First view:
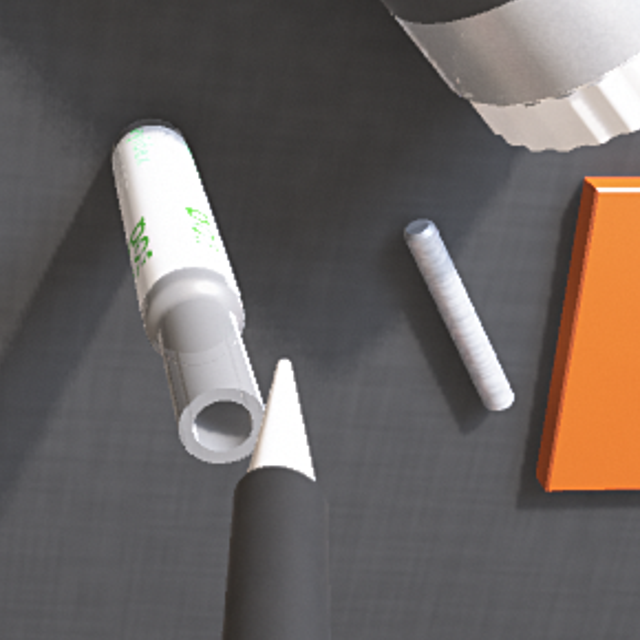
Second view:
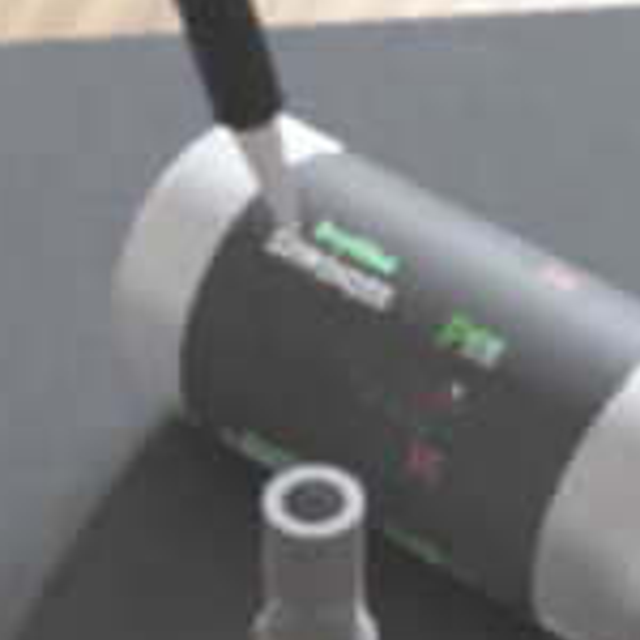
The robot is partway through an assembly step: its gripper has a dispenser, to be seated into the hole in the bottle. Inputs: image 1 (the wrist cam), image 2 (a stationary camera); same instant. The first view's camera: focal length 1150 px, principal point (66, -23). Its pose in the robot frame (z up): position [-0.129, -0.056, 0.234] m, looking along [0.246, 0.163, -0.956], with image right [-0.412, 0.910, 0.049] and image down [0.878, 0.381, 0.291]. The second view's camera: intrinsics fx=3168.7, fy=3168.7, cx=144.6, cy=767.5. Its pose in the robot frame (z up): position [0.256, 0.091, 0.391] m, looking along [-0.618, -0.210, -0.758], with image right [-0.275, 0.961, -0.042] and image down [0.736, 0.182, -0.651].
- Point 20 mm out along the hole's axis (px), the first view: (250, 527)
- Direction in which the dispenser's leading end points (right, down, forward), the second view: [0.28, 0.59, 0.75]
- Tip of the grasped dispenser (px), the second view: (294, 238)
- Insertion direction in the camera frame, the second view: [0.04, 0.65, 0.76]
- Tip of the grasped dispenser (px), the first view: (284, 364)
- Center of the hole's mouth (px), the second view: (313, 501)
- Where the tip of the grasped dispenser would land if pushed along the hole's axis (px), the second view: (295, 366)
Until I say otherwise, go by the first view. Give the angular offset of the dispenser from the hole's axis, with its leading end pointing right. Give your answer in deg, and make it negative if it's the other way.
14
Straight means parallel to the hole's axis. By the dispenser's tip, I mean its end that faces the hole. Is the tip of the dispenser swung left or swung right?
It's swung right.
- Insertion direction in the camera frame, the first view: [-0.05, -0.29, 0.96]
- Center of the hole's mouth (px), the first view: (223, 426)
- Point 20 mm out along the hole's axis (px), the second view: (313, 390)
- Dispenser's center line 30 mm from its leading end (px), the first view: (278, 551)
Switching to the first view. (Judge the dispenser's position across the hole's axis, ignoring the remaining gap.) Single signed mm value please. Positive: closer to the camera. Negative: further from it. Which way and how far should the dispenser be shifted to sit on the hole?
-25
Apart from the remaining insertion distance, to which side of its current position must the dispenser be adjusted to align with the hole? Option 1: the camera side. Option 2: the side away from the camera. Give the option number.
2
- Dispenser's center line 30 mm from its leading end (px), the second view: (236, 67)
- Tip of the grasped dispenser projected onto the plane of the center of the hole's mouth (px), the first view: (246, 265)
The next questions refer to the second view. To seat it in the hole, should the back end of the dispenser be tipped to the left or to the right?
right
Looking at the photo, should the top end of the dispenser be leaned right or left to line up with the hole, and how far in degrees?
Right, 14°
